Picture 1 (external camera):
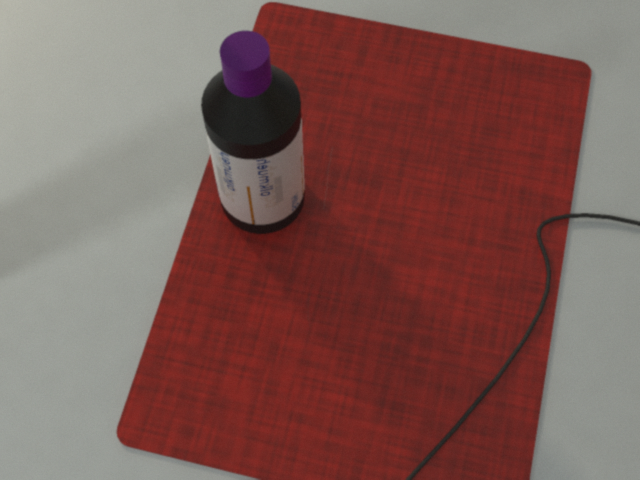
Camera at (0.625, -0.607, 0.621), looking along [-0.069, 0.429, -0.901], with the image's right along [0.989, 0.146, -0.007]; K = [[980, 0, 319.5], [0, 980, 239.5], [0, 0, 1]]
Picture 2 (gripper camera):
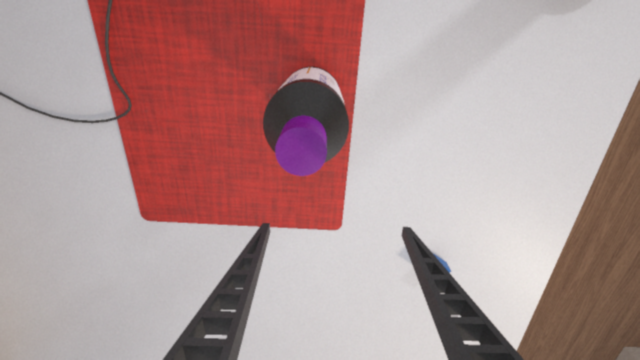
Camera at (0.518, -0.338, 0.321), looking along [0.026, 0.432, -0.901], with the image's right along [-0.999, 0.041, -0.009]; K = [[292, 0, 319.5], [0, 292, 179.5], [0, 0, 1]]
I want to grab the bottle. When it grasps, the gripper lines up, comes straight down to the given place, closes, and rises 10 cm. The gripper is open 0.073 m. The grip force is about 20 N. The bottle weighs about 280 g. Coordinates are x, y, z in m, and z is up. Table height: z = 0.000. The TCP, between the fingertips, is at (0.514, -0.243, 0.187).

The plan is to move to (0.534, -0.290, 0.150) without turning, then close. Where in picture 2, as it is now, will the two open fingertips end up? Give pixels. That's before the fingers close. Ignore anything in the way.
(237, 128) and (359, 131)

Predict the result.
It's held firmly, and lifts cleanly.

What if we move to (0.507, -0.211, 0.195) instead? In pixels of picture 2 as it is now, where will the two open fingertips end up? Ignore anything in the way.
(286, 281) and (413, 284)

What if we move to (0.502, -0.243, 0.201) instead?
(289, 242) and (431, 245)
